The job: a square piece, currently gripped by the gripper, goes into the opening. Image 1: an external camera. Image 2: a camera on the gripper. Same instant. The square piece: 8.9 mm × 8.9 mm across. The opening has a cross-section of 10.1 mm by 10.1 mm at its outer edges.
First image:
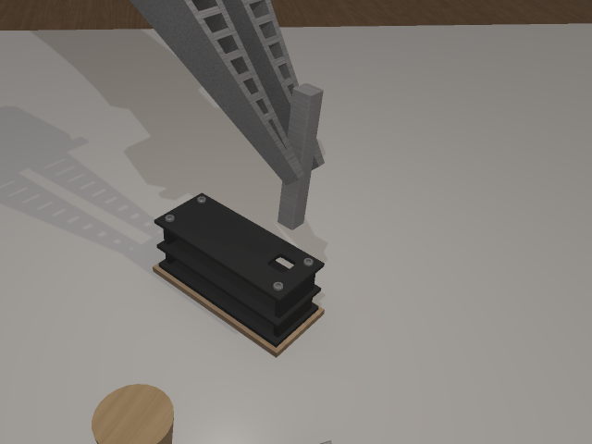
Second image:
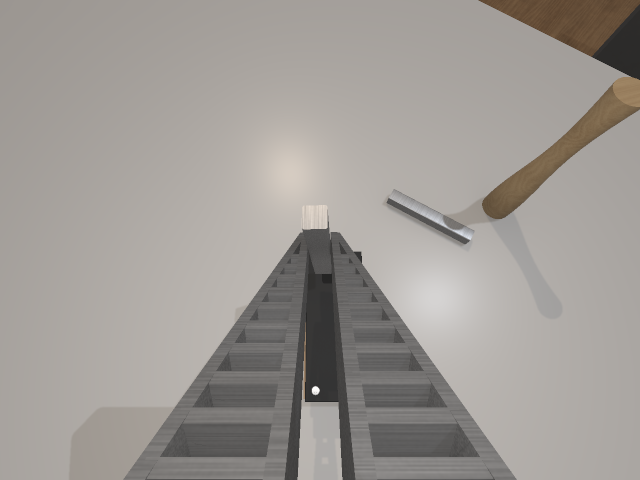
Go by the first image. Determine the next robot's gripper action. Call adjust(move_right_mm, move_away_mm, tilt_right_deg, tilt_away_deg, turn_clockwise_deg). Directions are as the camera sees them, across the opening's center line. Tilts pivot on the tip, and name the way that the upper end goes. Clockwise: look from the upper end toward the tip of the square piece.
adjust(-2.7, -3.7, -2, -2, 0)
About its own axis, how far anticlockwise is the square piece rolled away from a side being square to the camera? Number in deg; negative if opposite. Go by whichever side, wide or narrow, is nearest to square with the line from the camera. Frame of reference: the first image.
-35
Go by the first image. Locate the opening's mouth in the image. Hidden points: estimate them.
(281, 263)
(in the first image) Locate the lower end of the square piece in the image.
(290, 222)
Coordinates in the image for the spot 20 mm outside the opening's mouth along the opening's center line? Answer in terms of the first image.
(284, 229)
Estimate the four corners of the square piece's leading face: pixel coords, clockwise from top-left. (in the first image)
(276, 221), (289, 213), (304, 222), (292, 230)
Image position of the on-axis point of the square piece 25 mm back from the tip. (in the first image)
(297, 174)
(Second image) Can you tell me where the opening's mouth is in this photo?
(330, 275)
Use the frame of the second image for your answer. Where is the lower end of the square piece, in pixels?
(323, 265)
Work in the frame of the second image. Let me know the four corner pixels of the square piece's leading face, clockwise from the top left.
(315, 257), (331, 257), (332, 273), (314, 274)
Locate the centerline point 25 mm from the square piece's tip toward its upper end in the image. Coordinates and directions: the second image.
(320, 251)
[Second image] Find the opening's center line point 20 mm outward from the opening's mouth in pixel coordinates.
(332, 266)
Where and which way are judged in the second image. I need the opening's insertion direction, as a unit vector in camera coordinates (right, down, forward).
[0.00, 0.33, 0.94]
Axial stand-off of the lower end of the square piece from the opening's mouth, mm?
21.7 mm
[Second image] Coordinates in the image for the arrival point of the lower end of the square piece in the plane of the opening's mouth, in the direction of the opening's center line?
(323, 275)
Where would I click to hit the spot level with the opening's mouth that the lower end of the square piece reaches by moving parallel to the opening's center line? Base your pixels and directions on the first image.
(287, 258)
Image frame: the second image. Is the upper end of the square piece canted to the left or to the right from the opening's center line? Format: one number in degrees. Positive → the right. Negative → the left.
-3
